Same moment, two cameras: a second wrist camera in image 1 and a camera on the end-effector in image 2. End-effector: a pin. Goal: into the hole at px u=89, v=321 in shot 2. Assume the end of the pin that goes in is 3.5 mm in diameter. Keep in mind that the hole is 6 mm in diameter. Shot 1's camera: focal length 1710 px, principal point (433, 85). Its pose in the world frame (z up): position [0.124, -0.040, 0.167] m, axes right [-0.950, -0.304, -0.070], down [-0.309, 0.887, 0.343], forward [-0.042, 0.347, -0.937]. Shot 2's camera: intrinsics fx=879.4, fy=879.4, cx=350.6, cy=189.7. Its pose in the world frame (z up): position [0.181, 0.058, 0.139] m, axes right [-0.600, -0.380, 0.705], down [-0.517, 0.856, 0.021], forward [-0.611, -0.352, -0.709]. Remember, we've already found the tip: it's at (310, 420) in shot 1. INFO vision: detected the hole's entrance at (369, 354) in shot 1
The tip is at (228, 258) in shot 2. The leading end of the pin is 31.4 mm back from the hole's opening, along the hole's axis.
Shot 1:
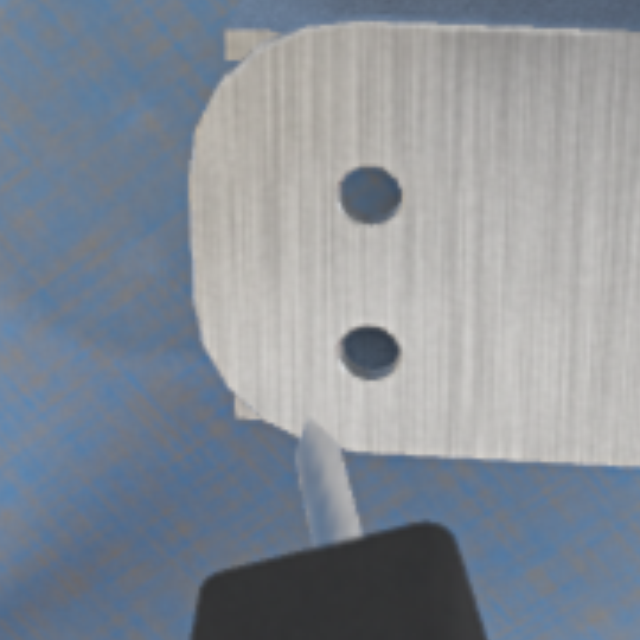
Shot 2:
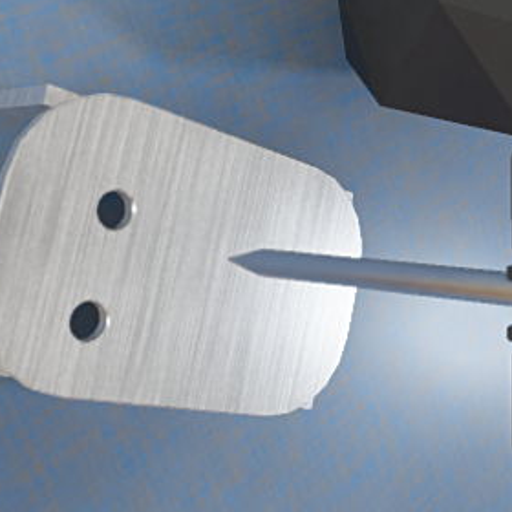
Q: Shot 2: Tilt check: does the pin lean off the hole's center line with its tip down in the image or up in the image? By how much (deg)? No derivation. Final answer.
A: Down, 2°

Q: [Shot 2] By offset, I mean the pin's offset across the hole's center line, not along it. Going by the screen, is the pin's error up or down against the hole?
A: The error is up on the screen.

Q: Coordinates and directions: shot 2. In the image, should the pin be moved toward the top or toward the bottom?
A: Bottom

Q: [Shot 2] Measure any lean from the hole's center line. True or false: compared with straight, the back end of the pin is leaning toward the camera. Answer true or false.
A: false

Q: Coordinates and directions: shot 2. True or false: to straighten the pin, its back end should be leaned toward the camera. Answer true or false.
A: true
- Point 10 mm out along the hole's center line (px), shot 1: (358, 408)
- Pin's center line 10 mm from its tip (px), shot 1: (325, 487)
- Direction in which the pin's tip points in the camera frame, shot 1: [-0.18, -0.31, 0.94]
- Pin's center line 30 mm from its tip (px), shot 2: (453, 283)
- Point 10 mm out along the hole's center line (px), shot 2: (125, 330)
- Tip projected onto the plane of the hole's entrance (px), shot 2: (99, 242)
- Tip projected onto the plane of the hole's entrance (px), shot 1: (355, 247)
